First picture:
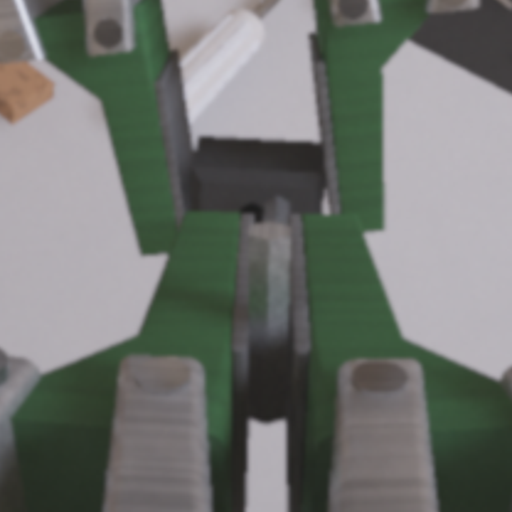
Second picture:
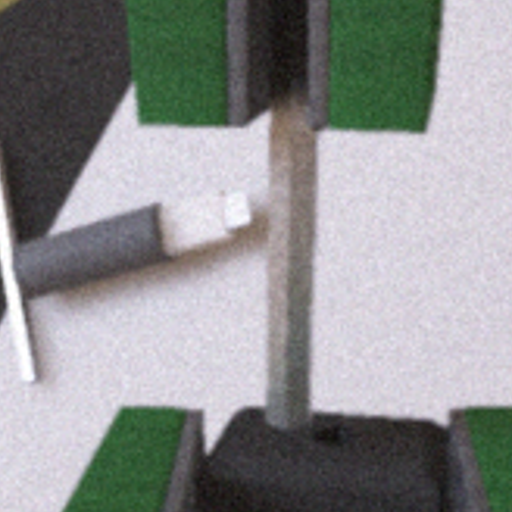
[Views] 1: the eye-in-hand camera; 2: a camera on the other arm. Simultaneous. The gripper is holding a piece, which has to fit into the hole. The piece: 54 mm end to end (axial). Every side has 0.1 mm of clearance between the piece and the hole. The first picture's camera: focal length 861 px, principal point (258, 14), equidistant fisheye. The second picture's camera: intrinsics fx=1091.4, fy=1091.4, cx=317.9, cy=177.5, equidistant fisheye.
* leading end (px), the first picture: (277, 208)
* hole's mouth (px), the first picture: (252, 215)
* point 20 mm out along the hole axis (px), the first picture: (249, 277)
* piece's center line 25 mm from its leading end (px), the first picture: (273, 279)
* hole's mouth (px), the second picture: (335, 435)
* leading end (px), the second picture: (289, 420)
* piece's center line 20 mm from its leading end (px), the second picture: (293, 202)
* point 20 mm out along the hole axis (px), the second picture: (338, 219)
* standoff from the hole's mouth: 2.2 mm
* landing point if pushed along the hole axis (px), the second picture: (289, 443)
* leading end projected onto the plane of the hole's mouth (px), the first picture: (277, 202)
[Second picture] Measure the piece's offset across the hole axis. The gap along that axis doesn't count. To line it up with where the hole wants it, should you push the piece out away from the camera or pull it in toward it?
Push out
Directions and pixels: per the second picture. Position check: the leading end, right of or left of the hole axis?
left
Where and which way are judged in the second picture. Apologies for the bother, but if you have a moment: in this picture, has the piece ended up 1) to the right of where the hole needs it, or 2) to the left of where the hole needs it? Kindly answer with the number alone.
2
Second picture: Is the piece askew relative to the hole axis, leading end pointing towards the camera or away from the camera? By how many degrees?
away, 4.0 degrees
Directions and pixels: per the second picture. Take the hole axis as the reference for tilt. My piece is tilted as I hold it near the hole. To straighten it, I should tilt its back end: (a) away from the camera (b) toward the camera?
a
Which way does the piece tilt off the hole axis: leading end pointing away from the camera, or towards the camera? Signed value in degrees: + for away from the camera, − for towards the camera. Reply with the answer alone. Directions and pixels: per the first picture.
3.9
